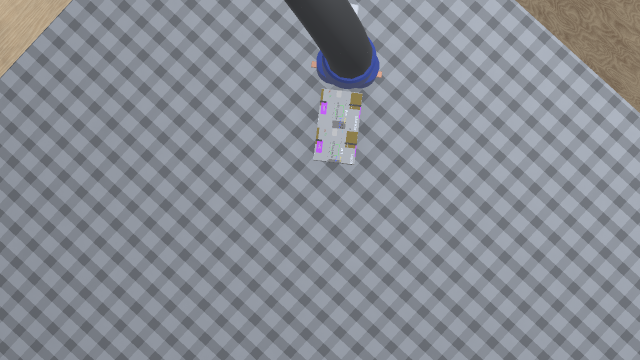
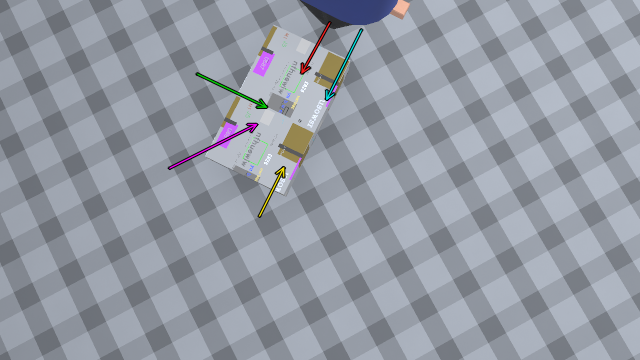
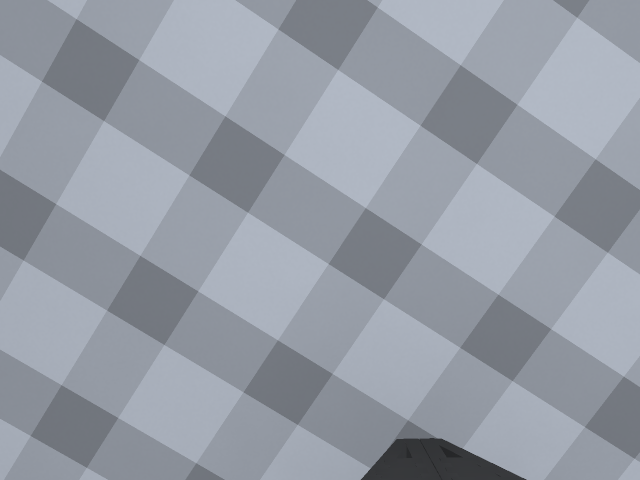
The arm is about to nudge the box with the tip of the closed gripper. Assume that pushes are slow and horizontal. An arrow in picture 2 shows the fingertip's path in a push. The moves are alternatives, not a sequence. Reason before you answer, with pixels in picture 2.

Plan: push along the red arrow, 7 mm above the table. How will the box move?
Center of mass: (279, 111)
Path: (329, 22) to (302, 72)
Looking along the push, its line passes 1 mm right of the center of mass.
That leaves almost no lever to turn it.
Answer: It slides along with almost no turn.

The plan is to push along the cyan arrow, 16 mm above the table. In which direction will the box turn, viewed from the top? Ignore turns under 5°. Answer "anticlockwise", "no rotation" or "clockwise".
Center of mass: (279, 111)
Path: (361, 29) to (326, 99)
Looking along the push, its line passes 27 mm left of the center of mass.
Pushing on the left turns it clockwise.
Answer: clockwise
